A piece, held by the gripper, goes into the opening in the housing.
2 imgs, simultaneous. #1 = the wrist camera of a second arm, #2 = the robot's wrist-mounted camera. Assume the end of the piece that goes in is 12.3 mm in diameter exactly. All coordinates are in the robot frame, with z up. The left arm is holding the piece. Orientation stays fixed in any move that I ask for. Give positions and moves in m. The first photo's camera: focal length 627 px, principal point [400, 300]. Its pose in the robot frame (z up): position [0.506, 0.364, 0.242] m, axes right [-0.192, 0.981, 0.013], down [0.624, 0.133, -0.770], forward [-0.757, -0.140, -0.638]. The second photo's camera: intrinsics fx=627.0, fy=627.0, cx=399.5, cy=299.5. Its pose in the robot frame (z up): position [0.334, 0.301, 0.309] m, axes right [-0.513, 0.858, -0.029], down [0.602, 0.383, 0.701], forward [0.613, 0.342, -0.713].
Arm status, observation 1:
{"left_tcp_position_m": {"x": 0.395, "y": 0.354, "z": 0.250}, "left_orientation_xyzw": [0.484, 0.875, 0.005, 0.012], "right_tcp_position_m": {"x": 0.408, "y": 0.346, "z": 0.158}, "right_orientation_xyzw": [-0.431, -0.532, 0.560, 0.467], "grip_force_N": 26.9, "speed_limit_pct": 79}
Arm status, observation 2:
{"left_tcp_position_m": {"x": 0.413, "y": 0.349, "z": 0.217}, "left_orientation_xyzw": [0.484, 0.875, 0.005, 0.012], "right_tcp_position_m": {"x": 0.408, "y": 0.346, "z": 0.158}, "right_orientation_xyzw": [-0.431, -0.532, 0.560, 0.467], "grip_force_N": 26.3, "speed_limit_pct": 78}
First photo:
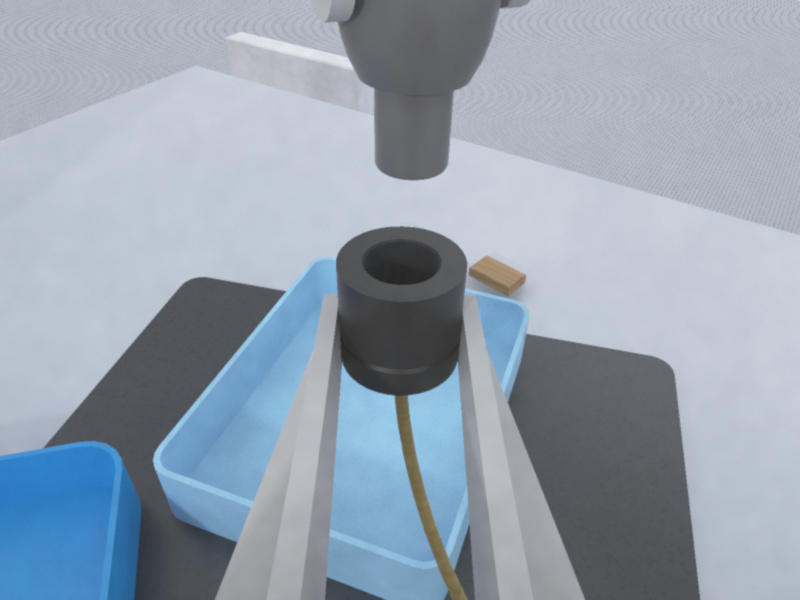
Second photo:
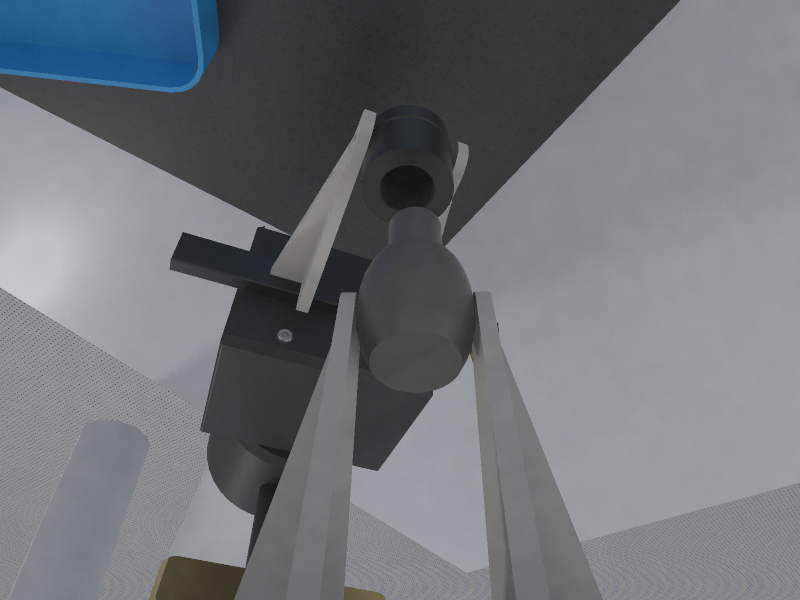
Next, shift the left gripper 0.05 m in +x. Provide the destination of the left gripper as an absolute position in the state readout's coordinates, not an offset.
{"x": 0.463, "y": 0.349, "z": 0.217}

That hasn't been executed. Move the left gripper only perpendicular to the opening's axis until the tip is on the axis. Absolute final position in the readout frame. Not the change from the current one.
{"x": 0.415, "y": 0.348, "z": 0.217}

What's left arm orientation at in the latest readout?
[0.484, 0.875, 0.005, 0.012]
